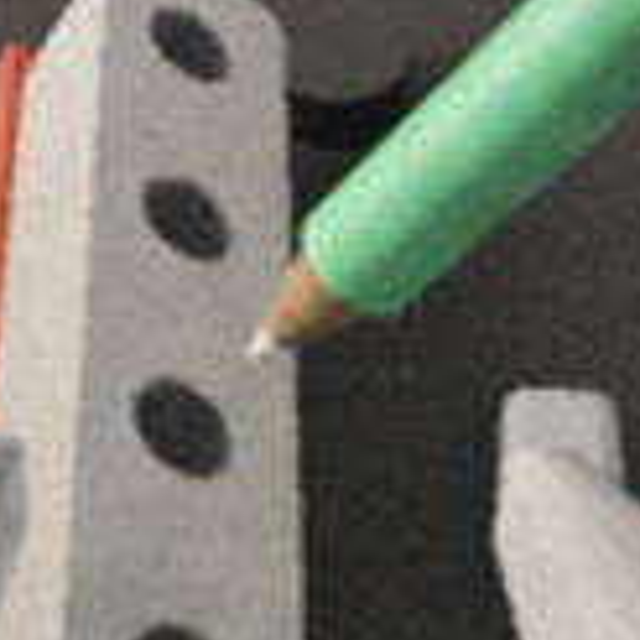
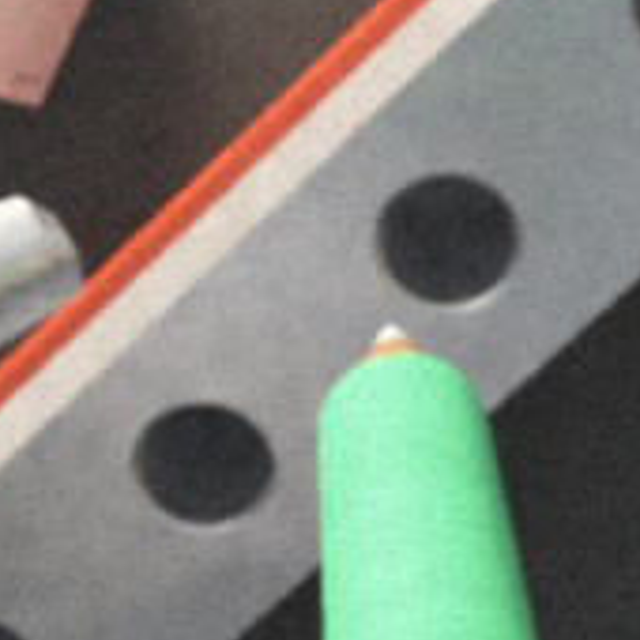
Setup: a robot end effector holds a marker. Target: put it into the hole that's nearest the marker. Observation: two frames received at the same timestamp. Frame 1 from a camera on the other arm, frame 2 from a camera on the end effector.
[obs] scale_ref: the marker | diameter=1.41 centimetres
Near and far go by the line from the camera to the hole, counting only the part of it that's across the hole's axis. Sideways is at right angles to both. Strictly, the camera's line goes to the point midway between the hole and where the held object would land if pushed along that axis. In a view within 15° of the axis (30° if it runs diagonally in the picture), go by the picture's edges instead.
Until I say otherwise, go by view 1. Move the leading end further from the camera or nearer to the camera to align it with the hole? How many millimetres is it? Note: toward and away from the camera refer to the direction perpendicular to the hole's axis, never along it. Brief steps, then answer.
View 1: leading end at [254, 356], hole at [187, 426]
View 2: leading end at [390, 334], hole at [448, 244]
Let g be the gap along the axis, d the offset away from view 1's camera, and s the offset to the right in view 1
s ≈ 0.0 mm
In view 1 it looks 11.6 mm out along the axis: 0.71 g + 0.71 d = 11.6
In view 2 it looks -5.4 mm across the axis (right is positive): 0.98 d + 0.19 s = -5.4
Solving: g = 21.8 mm, d = -5.5 mm
=> Further, 5.5 mm

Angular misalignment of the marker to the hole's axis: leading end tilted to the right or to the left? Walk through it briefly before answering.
Leading end at [254, 356]
50 mm back along its center line: [554, 79]
If it were straight, that would be at [524, 73]
The difference has a component of 26.6 px to the right
At about 10.33 px/mm, that's 26.6 / 10.33 = 2.6 mm
Its rear end leans asin(2.6 / 50) = 3° that way, so its leading end points to the left
=> Left

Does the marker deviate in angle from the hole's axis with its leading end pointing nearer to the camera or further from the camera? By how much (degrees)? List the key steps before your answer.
If it were straight, the marker would be seen about 48° from end-on
It's seen about 53° from end-on
Its rear end leans 53 - 48 = 5° further from the camera, so its leading end points nearer to the camera
=> Nearer, 5°
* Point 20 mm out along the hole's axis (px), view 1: [266, 343]
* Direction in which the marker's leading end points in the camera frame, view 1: [-0.59, 0.49, 0.64]
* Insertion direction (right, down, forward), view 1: [-0.52, 0.48, 0.70]
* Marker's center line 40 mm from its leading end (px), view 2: [420, 568]
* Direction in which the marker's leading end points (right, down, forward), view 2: [-0.11, -0.28, 0.95]
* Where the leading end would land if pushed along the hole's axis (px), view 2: [397, 253]
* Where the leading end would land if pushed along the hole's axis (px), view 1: [166, 448]

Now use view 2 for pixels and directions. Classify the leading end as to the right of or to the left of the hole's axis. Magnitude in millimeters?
Left, 5.3 mm

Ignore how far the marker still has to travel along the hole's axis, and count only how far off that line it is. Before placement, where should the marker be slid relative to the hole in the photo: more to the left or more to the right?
It should be slid more to the right.
